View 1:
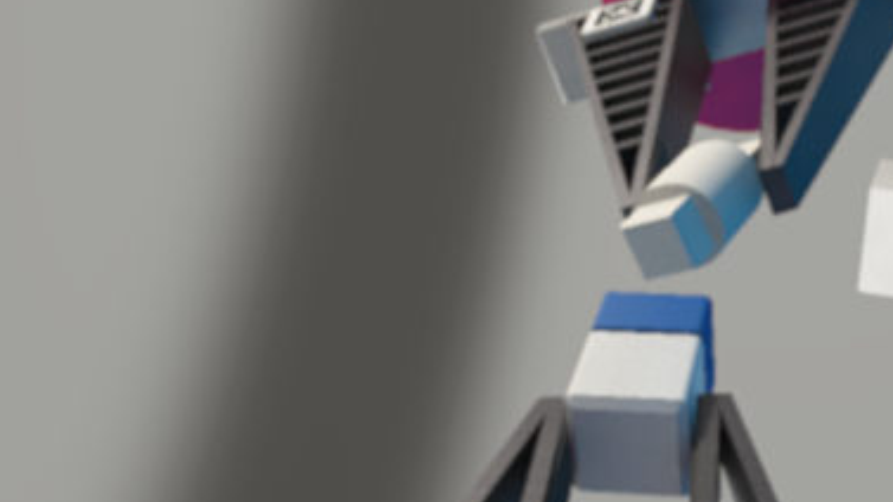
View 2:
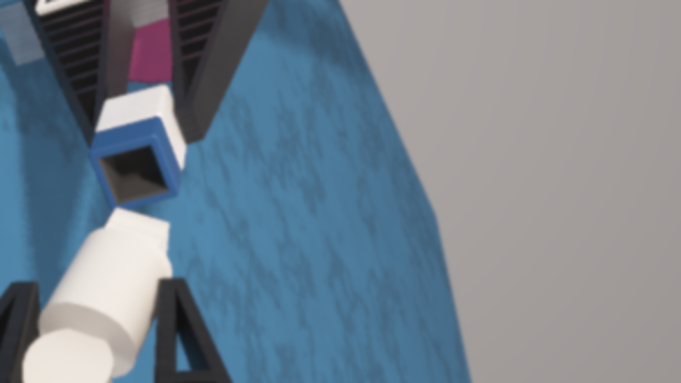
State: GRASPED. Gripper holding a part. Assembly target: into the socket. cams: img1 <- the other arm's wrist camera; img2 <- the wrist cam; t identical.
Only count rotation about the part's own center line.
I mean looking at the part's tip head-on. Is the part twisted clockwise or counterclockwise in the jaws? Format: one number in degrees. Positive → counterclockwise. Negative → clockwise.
6.0
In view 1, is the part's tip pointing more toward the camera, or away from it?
Toward
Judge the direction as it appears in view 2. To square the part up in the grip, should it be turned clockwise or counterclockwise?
Counterclockwise
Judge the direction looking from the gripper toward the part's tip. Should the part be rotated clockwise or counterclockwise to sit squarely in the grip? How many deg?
Counterclockwise, 6.0 degrees
